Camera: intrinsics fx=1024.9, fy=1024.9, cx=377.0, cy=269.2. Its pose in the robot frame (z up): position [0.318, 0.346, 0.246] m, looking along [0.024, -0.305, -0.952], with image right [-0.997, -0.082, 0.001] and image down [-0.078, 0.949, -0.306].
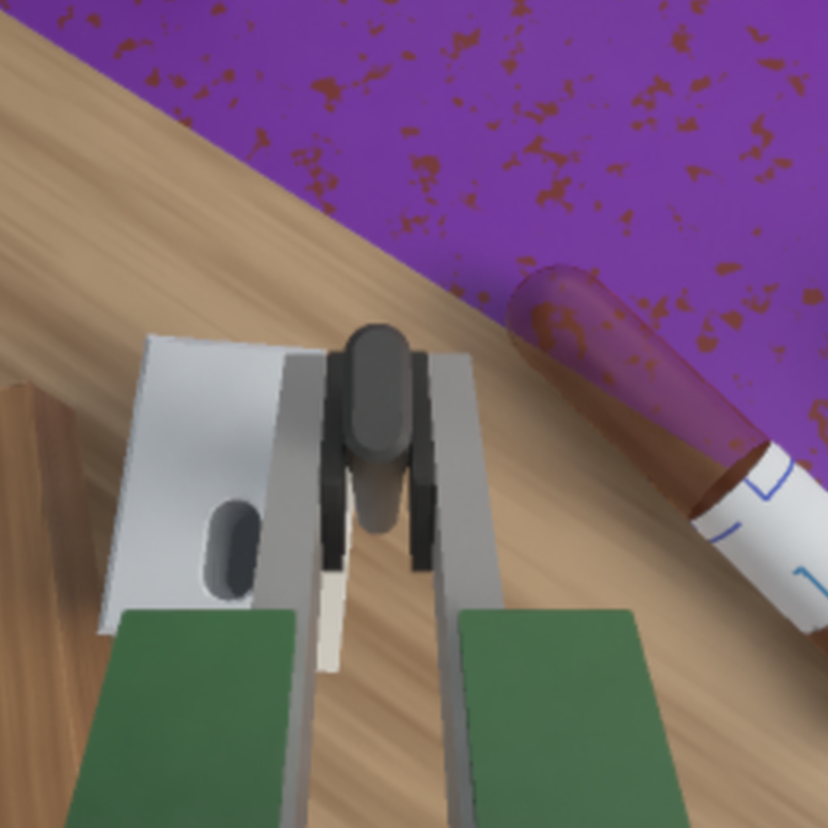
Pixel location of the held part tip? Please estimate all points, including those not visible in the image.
(377, 490)
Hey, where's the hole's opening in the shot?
(232, 549)
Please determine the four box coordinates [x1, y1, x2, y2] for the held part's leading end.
[362, 454, 392, 528]
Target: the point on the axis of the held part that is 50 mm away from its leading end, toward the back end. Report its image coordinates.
(377, 435)
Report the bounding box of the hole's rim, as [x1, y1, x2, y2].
[202, 499, 261, 600]
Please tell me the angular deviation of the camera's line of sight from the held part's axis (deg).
8°
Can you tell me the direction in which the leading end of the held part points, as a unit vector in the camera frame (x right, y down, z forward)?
[0.00, 0.35, 0.94]
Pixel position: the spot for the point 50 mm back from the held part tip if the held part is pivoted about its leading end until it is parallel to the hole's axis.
(377, 451)
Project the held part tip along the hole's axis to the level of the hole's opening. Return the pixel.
(377, 493)
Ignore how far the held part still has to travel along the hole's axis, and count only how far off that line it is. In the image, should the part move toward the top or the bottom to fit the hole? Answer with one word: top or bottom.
bottom
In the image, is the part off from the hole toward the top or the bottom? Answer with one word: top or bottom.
top
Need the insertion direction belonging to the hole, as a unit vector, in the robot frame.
[0.00, 0.00, -1.00]
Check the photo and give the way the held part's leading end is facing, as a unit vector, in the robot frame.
[0.00, 0.04, -1.00]
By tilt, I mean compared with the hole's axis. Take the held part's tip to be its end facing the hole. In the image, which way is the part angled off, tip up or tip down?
Tip down
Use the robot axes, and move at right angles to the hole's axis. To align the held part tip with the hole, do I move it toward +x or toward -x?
+x
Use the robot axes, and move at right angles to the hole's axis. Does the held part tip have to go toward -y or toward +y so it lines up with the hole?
+y
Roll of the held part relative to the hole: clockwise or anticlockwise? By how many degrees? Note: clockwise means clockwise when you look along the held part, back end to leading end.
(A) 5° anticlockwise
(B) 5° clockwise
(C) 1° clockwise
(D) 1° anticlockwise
A
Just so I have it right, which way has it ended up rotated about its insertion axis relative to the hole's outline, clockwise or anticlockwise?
Anticlockwise
